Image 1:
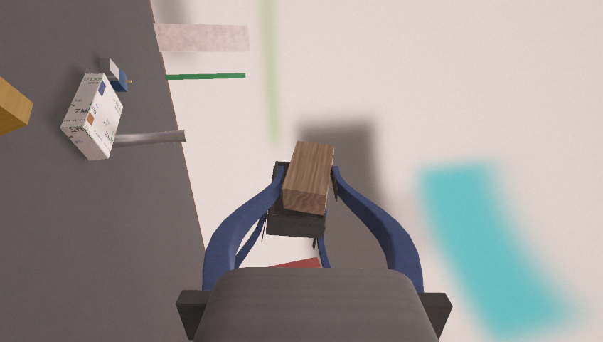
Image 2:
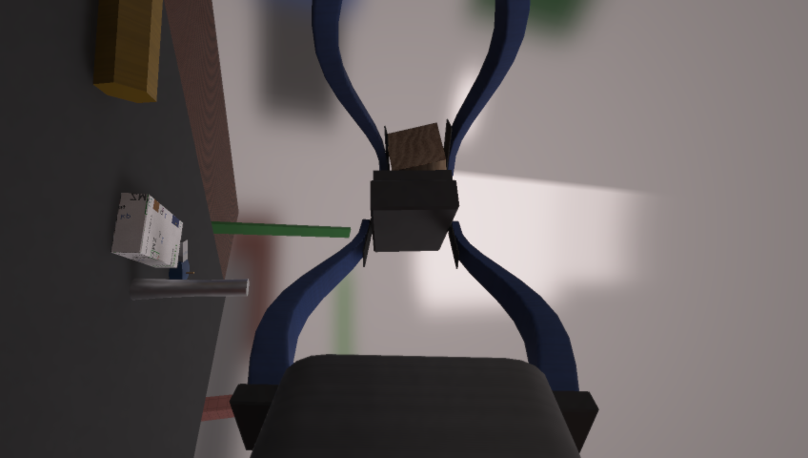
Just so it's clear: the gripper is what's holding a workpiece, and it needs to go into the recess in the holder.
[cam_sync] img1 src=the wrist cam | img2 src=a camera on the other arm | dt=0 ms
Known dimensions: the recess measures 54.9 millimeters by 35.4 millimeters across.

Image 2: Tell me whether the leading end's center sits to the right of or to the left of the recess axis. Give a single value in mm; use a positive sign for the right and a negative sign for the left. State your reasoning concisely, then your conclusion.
Leading end at [422, 184], recess at [408, 198]
Gap along the axis ≈ 7.3 mm
Pushed straight in, it lands at [423, 195]
Its miss has a component of 14.7 px to the right
Scale that way ≈ 1.62 px/mm
Offset = 14.7 / 1.62 = 9.1 mm
Answer: 9.1

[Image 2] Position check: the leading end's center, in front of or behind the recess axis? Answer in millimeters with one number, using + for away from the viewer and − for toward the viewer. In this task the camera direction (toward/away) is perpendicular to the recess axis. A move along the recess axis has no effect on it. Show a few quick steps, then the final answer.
Image 2: leading end at [422, 184], recess at [408, 198]
Image 1: leading end at [309, 186], recess at [298, 187]
Let g be the gap along the axis, d the offset away from image 2's camera, and s the offset to the right in image 2
s ≈ 9.1 mm
In image 2 it looks 7.9 mm out along the axis: 0.88 g - 0.48 d + 0.01 s = 7.9
In image 1 it looks 2.9 mm out along the axis: 0.68 g + 0.73 d - 0.01 s = 2.9
Solving: g = 7.4 mm, d = -2.8 mm
Answer: -2.8

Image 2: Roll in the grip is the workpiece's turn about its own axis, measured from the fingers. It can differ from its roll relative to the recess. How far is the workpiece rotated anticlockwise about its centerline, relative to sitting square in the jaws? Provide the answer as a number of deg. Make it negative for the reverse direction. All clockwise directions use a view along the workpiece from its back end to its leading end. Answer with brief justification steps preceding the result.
Across its leading end, its midline runs from [398, 189] to [446, 179]
Square in the fingers, that would run from [398, 187] to [445, 181]
So it's rolled about 11° clockwise
Answer: -11

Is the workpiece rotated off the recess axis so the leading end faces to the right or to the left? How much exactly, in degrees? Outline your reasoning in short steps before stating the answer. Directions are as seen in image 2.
Leading end at [422, 184]
20 mm back along its center line: [416, 157]
If it were straight, that would be at [420, 158]
The difference has a component of 3.8 px to the left
At about 1.55 px/mm, that's 3.8 / 1.55 = 2.5 mm
Its back end leans asin(2.5 / 20) = 7° that way, so its leading end points to the right
Answer: 7° right

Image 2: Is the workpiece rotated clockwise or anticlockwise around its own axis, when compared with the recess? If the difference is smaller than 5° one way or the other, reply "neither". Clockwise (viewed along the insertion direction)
clockwise

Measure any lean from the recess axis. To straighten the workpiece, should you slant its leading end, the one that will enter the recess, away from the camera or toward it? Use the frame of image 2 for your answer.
toward

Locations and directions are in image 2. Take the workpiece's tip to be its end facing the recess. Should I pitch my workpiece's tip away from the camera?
No.

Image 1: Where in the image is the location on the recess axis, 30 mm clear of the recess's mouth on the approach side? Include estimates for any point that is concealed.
[302, 161]

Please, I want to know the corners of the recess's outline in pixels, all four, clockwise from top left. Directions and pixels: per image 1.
[279, 163], [317, 167], [320, 216], [274, 212]

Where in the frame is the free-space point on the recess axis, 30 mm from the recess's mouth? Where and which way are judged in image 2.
[406, 158]

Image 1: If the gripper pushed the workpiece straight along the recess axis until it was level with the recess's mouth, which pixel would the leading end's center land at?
[308, 192]
